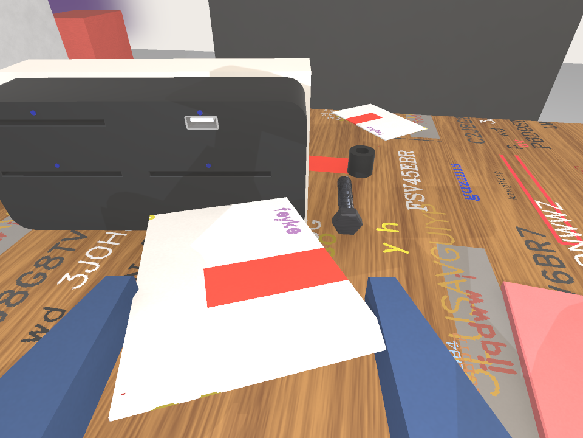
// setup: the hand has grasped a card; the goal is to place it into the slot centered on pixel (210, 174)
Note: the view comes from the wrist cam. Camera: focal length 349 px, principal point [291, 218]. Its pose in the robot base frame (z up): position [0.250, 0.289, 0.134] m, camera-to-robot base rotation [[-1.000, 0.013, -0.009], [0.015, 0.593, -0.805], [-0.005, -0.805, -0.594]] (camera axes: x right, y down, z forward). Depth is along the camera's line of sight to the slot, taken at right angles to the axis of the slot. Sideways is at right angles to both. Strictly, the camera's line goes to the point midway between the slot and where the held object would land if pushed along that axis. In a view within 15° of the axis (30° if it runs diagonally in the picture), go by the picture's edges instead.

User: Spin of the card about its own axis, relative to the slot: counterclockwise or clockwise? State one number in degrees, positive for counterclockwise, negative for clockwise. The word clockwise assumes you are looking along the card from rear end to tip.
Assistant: 0.0
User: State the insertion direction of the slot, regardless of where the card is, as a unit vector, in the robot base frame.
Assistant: [-0.03, -1.00, 0.00]
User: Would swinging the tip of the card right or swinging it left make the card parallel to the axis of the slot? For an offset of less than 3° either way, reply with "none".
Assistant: right
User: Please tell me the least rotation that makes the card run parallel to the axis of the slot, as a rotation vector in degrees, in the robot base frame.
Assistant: [-11, 0, -17]
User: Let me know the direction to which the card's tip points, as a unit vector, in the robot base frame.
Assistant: [0.26, -0.95, -0.19]
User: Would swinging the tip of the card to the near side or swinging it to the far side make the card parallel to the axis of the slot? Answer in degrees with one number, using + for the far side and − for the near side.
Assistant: -17.2
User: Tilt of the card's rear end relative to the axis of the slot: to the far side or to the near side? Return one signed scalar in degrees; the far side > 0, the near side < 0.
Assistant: -17.2
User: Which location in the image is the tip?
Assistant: [221, 206]
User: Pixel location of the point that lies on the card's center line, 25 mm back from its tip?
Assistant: [228, 234]
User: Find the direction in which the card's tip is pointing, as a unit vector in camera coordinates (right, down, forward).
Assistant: [-0.27, -0.40, 0.87]
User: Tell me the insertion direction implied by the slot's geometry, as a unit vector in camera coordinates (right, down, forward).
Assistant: [0.01, -0.59, 0.80]
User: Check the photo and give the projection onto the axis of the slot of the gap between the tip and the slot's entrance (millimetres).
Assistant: 25.3
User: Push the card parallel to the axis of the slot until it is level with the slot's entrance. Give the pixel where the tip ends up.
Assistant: [230, 175]
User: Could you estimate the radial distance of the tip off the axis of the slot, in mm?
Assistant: 9.5
